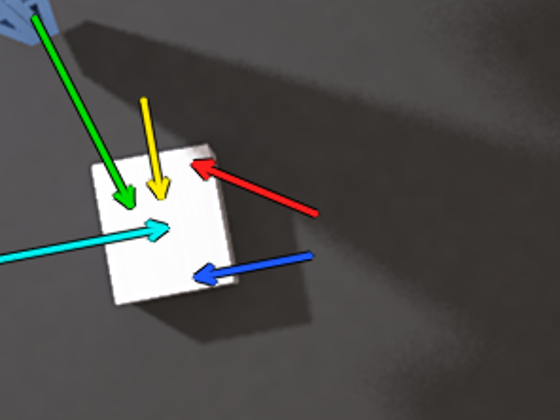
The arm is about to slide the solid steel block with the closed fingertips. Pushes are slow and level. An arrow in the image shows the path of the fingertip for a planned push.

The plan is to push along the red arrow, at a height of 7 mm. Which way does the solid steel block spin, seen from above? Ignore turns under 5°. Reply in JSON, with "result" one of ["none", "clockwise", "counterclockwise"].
{"result": "counterclockwise"}
